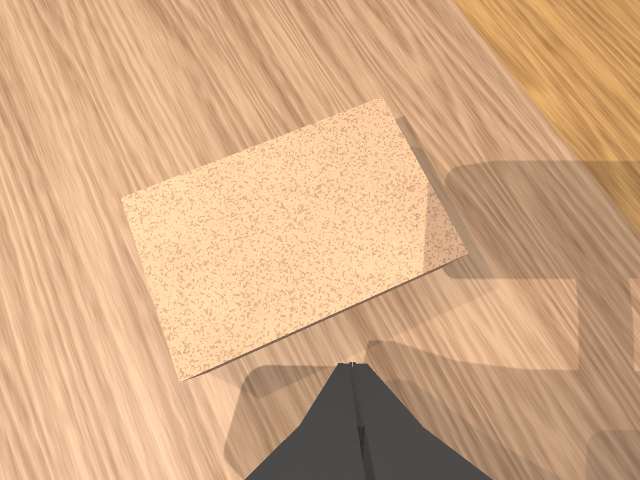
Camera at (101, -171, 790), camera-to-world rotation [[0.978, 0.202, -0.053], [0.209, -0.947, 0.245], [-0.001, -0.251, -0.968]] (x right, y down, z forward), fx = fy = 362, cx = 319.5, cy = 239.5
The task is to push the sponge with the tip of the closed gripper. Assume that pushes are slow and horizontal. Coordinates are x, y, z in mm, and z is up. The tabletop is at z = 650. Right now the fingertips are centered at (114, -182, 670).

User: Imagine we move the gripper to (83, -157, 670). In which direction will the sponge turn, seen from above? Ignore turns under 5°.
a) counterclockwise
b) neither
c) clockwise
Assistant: c

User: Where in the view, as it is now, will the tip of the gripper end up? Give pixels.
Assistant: (276, 279)

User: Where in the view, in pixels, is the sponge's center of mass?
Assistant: (294, 235)

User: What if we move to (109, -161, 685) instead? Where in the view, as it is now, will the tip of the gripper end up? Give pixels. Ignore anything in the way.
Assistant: (353, 303)

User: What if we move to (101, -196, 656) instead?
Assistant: (303, 407)
